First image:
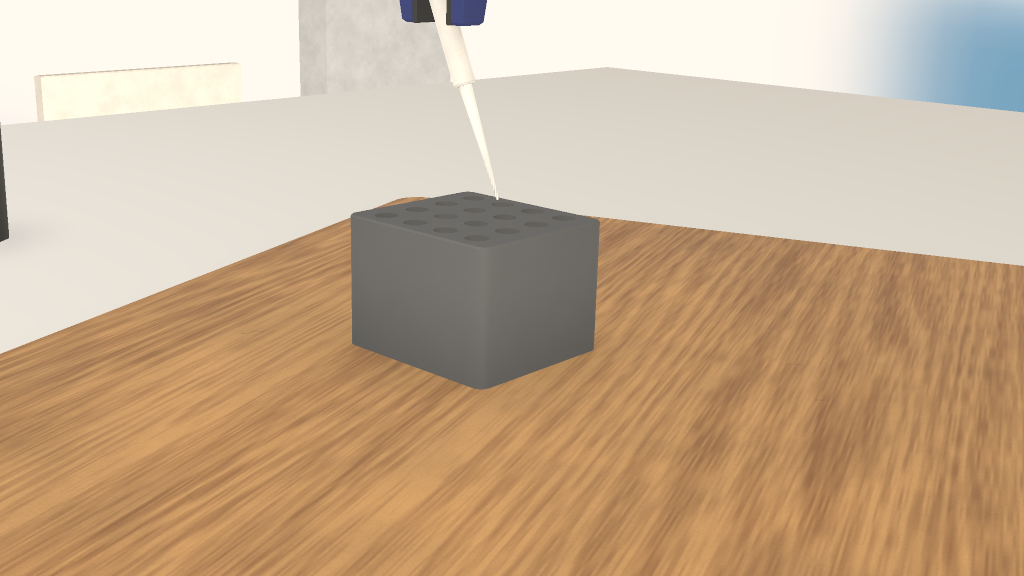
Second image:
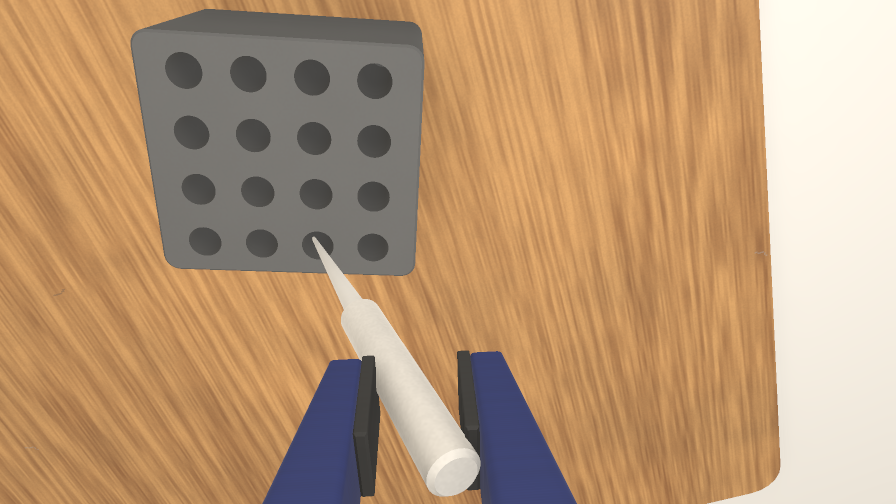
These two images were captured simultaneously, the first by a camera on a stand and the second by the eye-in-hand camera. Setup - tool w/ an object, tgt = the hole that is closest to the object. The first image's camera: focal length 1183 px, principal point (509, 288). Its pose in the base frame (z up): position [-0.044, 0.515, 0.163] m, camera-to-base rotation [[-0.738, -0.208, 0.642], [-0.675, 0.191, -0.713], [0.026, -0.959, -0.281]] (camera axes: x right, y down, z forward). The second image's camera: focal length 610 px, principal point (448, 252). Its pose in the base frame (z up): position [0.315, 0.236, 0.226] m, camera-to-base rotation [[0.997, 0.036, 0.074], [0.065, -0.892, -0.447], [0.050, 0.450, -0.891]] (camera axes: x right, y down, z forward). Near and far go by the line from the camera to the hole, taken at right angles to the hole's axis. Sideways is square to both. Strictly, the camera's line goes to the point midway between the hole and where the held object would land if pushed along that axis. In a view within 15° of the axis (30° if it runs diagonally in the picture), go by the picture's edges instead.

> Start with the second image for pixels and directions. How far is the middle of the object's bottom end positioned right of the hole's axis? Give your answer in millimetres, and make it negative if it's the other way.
-1.8

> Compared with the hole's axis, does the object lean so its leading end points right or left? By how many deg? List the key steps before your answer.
Leading end at (313, 238)
50 mm back along its center line: (360, 315)
If it were straight, that would be at (281, 332)
The difference has a component of 69.2 px right
At about 4.38 px/mm, that's 69.2 / 4.38 = 15.8 mm
Its rear end leans asin(15.8 / 50) = 18° that way, so its leading end points left
Final answer: 18° left

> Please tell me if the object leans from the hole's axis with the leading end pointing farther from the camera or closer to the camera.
farther

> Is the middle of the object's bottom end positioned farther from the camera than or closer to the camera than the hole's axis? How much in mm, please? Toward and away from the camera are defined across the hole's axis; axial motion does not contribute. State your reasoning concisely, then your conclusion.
The second image: leading end at (313, 238), hole at (317, 245)
The first image: leading end at (497, 199), hole at (502, 204)
Let g be the gap along the axis, d the offset away from the second image's camera, and s the offset to the right in the second image
s ≈ -1.8 mm
In the second image it looks -1.7 mm out along the axis: 0.46 g + 0.89 d + 0.01 s = -1.7
In the first image it looks 2.0 mm out along the axis: 0.98 g + 0.11 d + 0.18 s = 2.0
Solving: g = 2.7 mm, d = -3.3 mm
Final answer: 3.3 mm closer
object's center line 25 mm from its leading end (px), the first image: (481, 142)
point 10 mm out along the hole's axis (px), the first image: (503, 181)
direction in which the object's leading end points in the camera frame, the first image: [0.27, 0.96, 0.08]
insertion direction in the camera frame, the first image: [-0.03, 0.96, 0.28]
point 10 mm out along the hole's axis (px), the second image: (313, 260)
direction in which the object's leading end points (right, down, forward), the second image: [-0.40, -0.38, 0.83]
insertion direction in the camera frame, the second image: [-0.05, -0.45, 0.89]
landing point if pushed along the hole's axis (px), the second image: (315, 234)
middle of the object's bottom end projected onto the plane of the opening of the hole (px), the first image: (497, 206)
